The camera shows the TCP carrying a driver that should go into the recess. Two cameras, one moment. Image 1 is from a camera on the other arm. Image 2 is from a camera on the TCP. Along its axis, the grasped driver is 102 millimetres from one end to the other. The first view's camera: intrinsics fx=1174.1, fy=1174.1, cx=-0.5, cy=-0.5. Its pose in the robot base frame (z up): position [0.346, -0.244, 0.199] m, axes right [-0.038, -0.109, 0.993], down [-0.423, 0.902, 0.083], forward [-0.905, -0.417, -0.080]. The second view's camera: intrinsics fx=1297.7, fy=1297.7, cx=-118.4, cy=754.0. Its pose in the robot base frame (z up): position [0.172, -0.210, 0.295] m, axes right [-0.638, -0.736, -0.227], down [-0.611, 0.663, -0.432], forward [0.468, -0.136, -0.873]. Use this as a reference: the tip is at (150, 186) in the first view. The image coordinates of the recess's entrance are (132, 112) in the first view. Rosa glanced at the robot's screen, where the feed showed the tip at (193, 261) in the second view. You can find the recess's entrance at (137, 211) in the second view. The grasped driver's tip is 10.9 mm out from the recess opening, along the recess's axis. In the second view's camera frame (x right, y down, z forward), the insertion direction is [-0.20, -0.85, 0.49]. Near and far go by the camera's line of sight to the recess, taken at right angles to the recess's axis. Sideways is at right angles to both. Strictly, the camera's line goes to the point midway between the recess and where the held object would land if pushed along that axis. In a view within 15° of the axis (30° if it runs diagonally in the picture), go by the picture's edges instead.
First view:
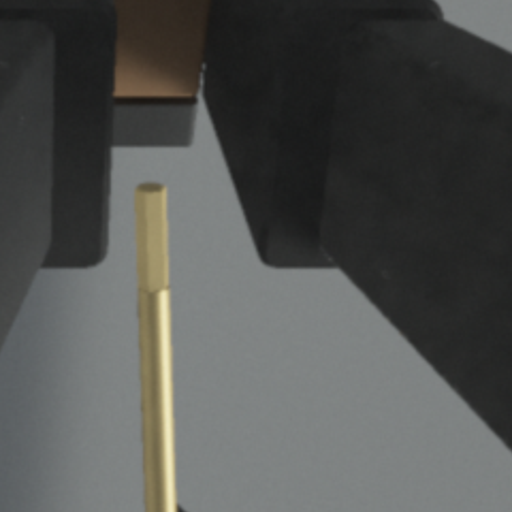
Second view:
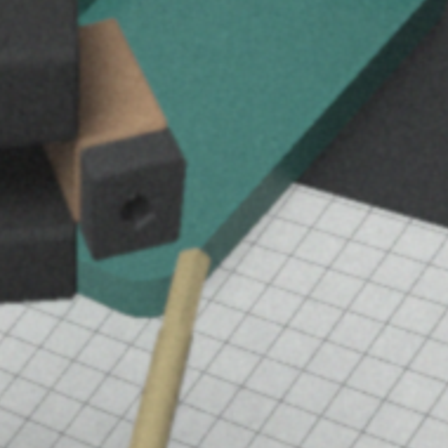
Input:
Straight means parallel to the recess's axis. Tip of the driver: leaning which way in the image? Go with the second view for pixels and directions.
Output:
Right

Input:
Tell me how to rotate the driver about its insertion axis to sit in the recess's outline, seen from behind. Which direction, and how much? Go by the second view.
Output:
Counterclockwise, 8.6 degrees

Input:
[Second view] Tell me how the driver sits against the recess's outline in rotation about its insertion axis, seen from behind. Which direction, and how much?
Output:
Clockwise, 8.6 degrees

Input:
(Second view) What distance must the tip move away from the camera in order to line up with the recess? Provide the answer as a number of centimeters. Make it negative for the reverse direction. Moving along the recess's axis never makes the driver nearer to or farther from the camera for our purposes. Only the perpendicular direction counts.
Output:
0.16

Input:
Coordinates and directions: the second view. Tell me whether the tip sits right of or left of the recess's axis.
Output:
Right

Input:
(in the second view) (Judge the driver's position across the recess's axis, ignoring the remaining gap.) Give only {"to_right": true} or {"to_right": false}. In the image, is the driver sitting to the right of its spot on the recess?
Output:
{"to_right": true}
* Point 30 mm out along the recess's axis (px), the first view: (113, 330)
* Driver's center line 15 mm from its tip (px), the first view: (154, 335)
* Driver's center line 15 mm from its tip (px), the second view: (165, 376)
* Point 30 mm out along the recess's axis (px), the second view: (241, 438)
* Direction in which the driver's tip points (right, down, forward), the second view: [0.27, -0.83, 0.48]
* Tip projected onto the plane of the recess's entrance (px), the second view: (157, 184)
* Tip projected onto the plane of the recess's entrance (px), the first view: (159, 99)

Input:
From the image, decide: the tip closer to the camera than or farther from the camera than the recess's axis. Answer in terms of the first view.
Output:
Farther

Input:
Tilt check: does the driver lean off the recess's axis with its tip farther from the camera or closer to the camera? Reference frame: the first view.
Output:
Farther
